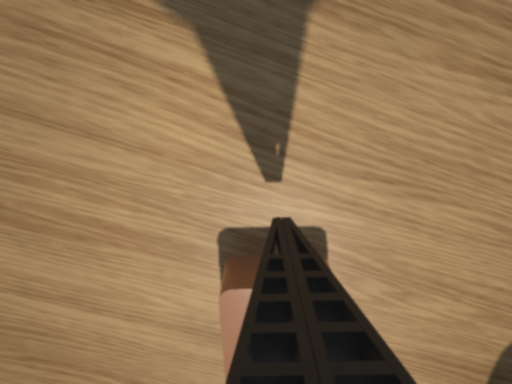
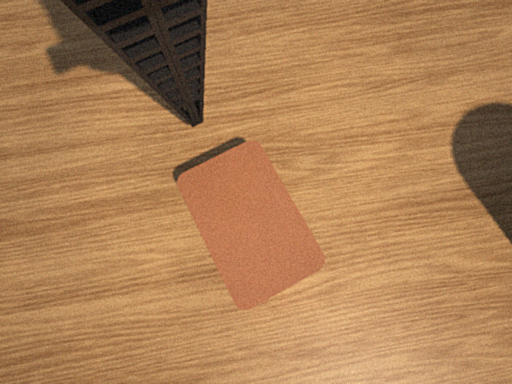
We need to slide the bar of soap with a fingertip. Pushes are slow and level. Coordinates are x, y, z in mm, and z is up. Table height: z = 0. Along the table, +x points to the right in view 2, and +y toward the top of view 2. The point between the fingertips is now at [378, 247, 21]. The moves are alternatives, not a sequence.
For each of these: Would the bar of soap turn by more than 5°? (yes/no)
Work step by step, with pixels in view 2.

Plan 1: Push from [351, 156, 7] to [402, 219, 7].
Center of mass: [249, 222]
Path: [148, 270] to [234, 170]
Looking along the push, its line passes 29 mm left of the center of mass.
Pushing on the left turns it clockwise.
Answer: yes

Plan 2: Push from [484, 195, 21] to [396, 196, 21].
Center of mass: [249, 222]
Path: [372, 201] to [222, 200]
Looking along the push, its line passes 12 mm right of the center of mass.
Pushing on the right turns it counterclockwise.
Answer: yes

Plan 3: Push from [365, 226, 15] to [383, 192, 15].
Center of mass: [249, 222]
Path: [175, 156] to [201, 209]
Looking along the push, its line passes 22 mm right of the center of mass.
Pushing on the right turns it counterclockwise.
Answer: yes

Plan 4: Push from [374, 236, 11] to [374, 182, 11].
Center of mass: [249, 222]
Path: [192, 143] to [187, 225]
Looking along the push, its line passes 38 mm right of the center of mass.
Pushing on the right turns it counterclockwise.
Answer: yes

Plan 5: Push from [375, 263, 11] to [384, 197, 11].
Center of mass: [249, 222]
Path: [195, 106] to [205, 201]
Looking along the push, its line passes 25 mm right of the center of mass.
Pushing on the right turns it counterclockwise.
Answer: yes
